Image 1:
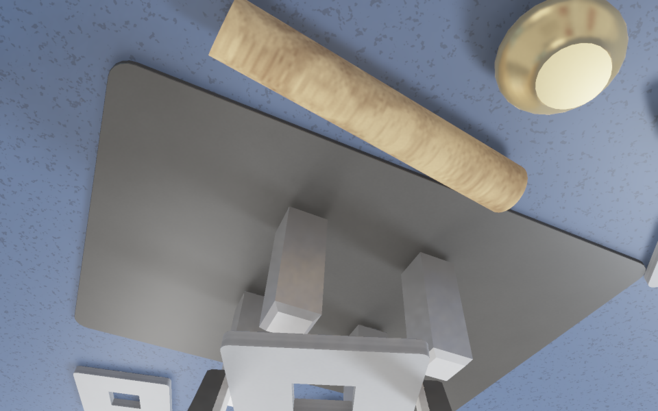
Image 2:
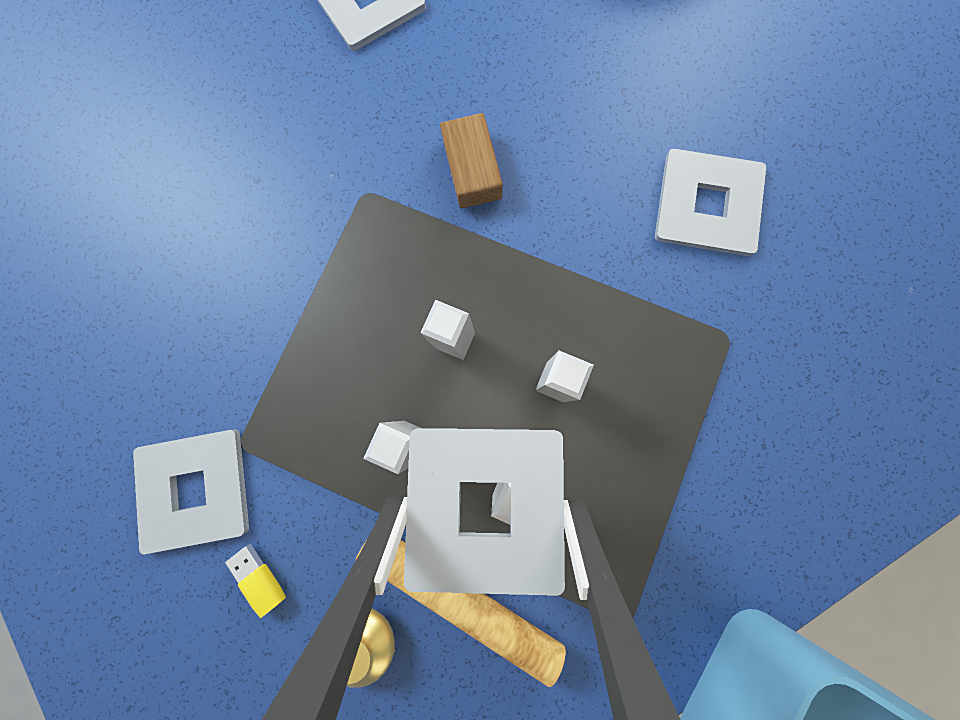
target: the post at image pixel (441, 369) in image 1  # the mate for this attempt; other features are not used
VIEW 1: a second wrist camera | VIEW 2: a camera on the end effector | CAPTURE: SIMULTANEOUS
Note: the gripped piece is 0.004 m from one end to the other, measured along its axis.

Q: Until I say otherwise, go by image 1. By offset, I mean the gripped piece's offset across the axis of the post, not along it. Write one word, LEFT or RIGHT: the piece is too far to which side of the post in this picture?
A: LEFT
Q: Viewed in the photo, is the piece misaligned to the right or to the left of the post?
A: Left
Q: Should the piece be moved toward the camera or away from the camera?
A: away from the camera
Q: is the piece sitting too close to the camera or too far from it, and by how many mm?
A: too close to the camera, 22 mm
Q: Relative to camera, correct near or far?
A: Far
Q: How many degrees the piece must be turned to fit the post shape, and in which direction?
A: 22.3° clockwise
